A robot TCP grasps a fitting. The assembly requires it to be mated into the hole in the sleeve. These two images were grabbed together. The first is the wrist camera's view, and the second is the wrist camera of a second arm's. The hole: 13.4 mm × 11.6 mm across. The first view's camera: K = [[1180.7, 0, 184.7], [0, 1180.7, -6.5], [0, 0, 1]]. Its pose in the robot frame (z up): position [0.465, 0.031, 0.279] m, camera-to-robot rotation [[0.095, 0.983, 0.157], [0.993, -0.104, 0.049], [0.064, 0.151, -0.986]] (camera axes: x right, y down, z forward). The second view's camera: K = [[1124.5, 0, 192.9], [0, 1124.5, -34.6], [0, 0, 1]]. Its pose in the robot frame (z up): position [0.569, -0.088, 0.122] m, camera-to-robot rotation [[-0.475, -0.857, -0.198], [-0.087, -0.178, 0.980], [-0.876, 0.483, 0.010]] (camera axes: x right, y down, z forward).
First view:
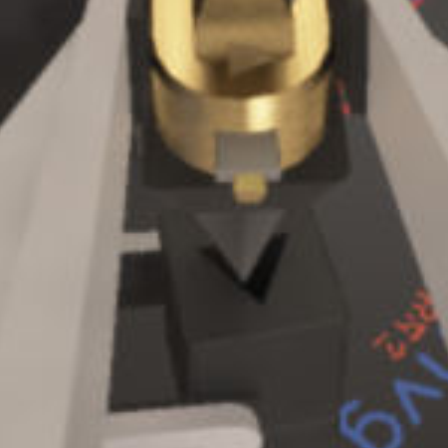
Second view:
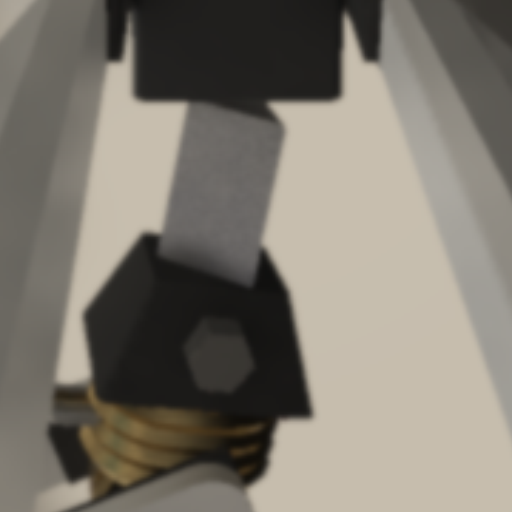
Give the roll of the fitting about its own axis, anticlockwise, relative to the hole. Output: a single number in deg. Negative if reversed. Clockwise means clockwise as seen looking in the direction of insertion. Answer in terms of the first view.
-10
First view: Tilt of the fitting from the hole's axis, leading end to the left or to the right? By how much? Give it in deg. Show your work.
Leading end at (241, 236)
30 mm back along its center line: (240, 105)
If it were straight, that would be at (239, 68)
The difference has a component of 0.4 px to the right
At about 8.46 px/mm, that's 0.4 / 8.46 = 0.0 mm
Its rear end leans asin(0.0 / 30) = 0° that way
=> 0 deg
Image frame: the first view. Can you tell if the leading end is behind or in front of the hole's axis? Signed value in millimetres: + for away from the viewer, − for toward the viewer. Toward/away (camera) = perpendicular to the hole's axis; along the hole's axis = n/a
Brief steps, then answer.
The first view: leading end at (241, 236), hole at (249, 261)
The second view: leading end at (245, 106), hole at (234, 74)
Let g be the gap along the axis, d the offset away from the first view's camera, and s the offset to the right in the first view
s ≈ -1.1 mm
In the first view it looks 3.3 mm out along the axis: 0.64 g + 0.77 d = 3.3
In the second view it looks 3.8 mm out along the axis: 0.96 g - 0.08 d - 0.28 s = 3.8
Solving: g = 3.7 mm, d = 1.2 mm
=> 1.2
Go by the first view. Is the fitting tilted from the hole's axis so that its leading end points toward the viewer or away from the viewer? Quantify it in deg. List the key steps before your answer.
Leading end at (241, 236)
30 mm back along its center line: (240, 105)
If it were straight, that would be at (239, 68)
The difference has a component of 33.3 px toward the viewer
At about 5.66 px/mm, that's 33.3 / 5.66 = 5.9 mm
Its rear end leans asin(5.9 / 30) = 11° that way, so its leading end points away from the viewer
=> away, 11 deg
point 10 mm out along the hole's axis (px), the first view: (249, 211)
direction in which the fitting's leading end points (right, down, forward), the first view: [0.04, 0.66, 0.75]
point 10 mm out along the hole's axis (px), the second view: (233, 152)
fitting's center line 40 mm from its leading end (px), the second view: (183, 403)
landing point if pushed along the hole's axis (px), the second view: (246, 76)
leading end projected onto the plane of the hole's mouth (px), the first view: (241, 254)
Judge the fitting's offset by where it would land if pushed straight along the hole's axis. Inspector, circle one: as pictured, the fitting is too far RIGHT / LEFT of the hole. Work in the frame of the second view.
Right
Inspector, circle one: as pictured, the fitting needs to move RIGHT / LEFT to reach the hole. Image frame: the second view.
Left
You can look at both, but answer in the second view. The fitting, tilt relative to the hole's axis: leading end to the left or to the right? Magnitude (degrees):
right, 11 deg
